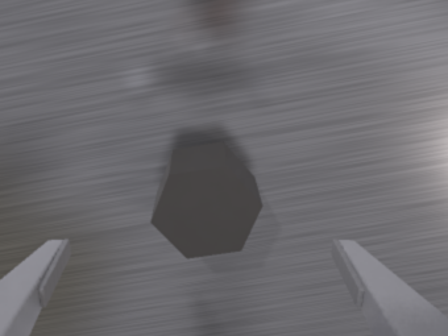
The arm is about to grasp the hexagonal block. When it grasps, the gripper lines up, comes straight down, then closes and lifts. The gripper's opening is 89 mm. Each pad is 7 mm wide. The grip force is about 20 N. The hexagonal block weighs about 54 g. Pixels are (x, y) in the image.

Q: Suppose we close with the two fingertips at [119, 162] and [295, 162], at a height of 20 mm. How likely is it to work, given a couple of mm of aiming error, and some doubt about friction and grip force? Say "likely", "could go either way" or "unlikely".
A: could go either way
